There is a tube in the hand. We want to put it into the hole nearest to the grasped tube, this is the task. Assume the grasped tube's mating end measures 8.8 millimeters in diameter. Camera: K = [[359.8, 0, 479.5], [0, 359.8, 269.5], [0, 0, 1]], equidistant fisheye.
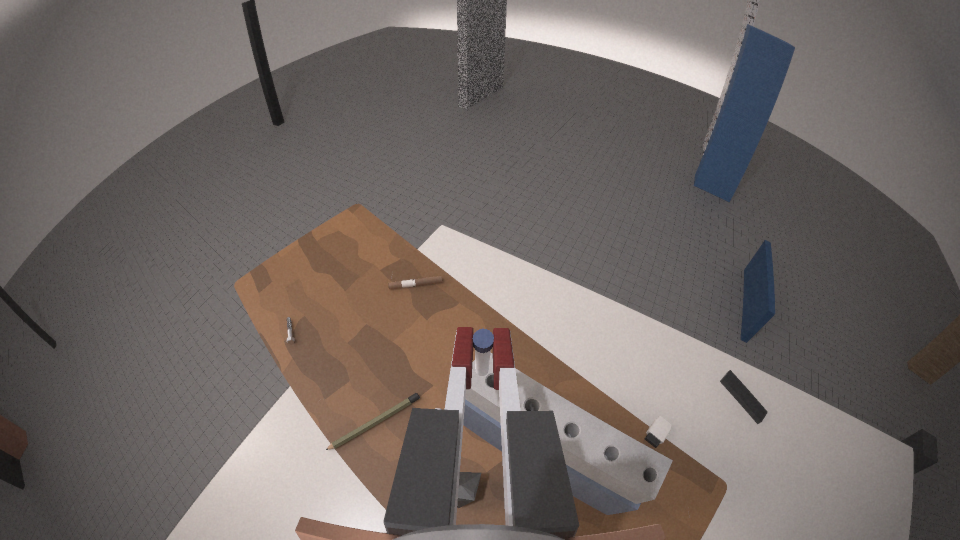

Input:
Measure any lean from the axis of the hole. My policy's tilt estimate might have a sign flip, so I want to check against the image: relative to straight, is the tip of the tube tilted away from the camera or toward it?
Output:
The tip is tilted away from the camera.

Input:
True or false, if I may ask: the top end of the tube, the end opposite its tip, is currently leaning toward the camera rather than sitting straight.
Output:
True

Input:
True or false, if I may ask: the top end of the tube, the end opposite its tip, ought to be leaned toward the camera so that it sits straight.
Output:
False

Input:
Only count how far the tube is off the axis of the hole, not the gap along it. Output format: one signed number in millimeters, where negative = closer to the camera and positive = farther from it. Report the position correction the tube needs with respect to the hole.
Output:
5.5

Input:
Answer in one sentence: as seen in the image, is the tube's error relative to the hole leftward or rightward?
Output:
Its error is leftward.

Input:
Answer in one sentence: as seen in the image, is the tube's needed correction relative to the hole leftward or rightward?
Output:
Its needed correction is rightward.
